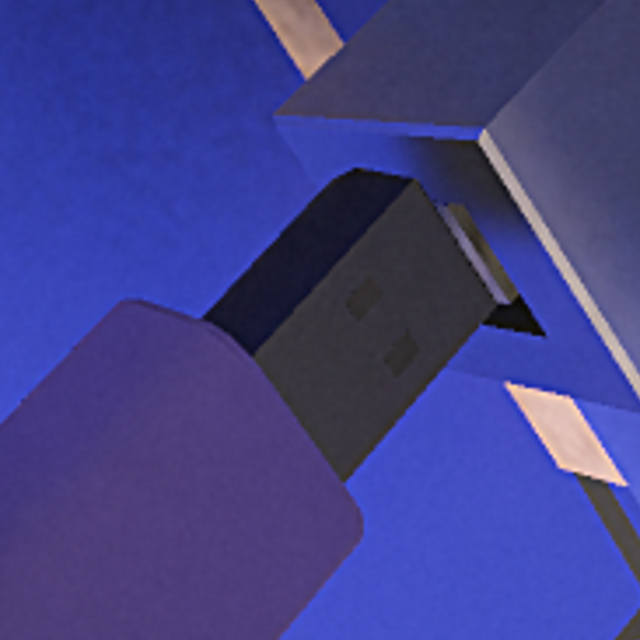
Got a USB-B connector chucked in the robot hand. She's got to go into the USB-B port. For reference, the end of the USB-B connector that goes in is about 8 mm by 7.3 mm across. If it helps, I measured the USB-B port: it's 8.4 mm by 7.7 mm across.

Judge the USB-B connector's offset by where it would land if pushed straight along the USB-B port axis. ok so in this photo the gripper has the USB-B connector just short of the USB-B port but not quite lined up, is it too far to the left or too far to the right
too far to the left
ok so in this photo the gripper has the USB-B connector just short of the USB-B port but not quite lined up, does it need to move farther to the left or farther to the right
farther to the right
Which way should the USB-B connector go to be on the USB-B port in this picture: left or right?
right
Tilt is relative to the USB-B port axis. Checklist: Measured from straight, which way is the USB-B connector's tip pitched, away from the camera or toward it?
The tip is pitched 2° toward the camera.
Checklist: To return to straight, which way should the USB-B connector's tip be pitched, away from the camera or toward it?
The tip should be pitched 2° away from the camera.
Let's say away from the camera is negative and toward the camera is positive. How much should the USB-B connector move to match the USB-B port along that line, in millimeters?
-4 mm
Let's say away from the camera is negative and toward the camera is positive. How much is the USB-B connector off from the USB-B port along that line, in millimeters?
+4 mm
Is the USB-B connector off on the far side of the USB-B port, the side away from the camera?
No
